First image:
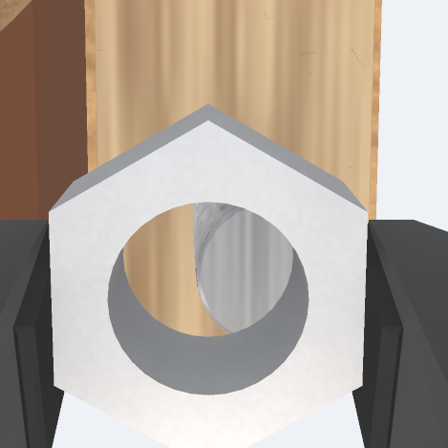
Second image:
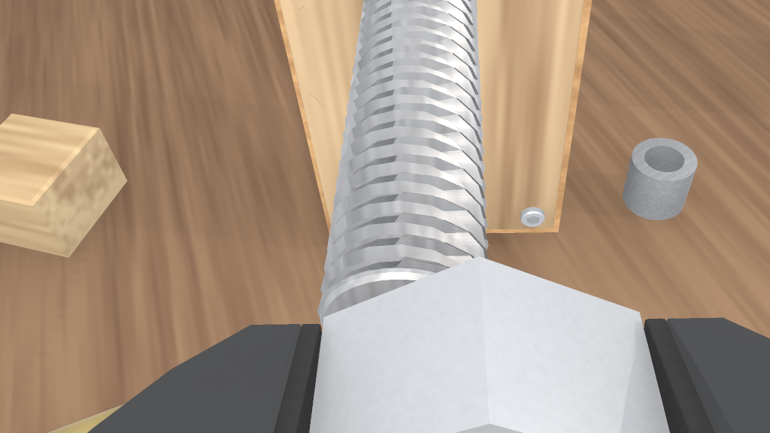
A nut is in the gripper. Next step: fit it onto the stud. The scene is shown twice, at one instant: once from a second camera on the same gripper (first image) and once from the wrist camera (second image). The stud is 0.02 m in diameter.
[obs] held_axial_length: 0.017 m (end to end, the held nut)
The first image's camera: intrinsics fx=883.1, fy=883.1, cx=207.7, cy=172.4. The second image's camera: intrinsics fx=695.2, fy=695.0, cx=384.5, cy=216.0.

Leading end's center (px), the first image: (208, 255)
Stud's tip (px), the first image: (273, 274)
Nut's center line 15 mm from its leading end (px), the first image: (208, 294)
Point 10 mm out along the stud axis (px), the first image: (281, 297)
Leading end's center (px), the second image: (477, 360)
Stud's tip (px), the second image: (403, 327)
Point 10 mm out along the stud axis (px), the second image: (399, 409)
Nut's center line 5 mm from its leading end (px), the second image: (479, 401)
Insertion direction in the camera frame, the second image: [0.06, -0.75, 0.66]
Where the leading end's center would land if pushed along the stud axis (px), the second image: (477, 341)
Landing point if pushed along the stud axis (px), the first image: (207, 251)

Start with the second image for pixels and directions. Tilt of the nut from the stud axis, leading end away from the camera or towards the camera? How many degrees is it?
Away, 2.1°

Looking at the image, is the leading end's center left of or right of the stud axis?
Right

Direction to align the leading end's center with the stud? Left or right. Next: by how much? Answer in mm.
Left, 8.3 mm

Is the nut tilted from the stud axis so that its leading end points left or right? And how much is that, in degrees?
Left, 1.0°

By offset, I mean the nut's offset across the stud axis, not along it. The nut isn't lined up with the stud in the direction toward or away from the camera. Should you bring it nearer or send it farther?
Nearer

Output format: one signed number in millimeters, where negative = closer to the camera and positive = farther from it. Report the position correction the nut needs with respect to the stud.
-2.7

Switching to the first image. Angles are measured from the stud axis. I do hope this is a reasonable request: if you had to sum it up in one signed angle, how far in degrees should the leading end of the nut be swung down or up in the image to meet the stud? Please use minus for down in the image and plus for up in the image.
-2.1°

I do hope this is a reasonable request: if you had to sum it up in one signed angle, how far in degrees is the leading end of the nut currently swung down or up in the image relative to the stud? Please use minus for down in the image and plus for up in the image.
+2.1°
